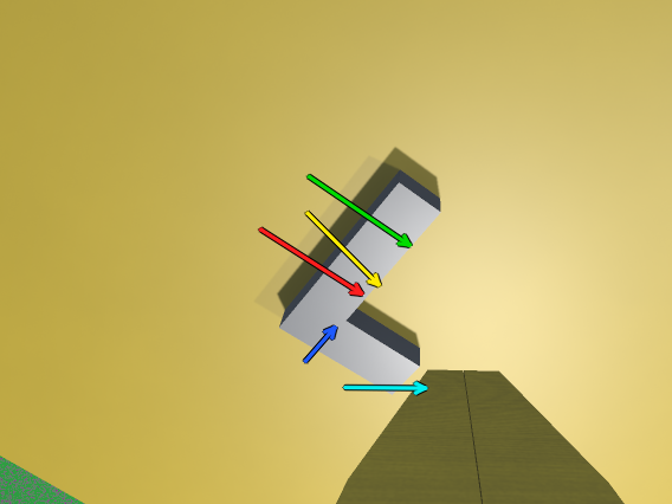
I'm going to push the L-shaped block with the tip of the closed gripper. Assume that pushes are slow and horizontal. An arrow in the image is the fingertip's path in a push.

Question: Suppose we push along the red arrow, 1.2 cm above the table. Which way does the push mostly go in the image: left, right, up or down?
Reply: right

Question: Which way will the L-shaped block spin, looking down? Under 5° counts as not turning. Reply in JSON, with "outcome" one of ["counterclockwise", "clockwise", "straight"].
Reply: {"outcome": "straight"}
